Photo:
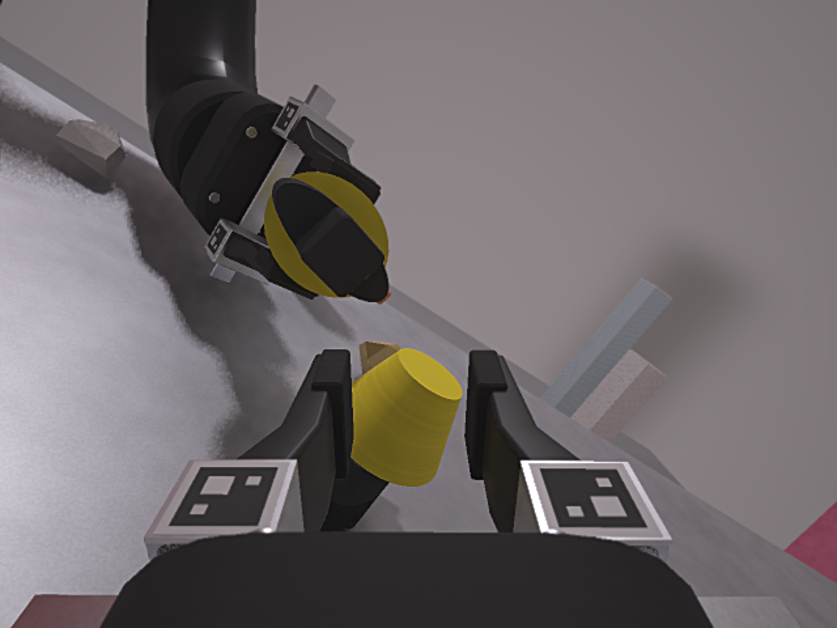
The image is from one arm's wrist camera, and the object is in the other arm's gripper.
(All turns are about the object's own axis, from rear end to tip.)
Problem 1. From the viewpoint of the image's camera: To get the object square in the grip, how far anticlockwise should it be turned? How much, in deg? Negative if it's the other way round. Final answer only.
16
